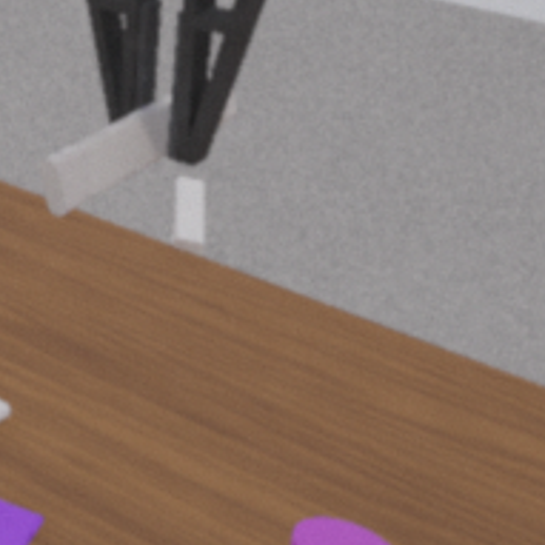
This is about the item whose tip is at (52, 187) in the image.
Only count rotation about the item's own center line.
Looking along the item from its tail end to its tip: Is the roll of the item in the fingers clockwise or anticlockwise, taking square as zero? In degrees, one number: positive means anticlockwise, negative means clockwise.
-19

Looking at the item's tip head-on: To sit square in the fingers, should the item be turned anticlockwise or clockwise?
Clockwise

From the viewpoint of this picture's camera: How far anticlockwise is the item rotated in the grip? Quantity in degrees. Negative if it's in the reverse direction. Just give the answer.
+19
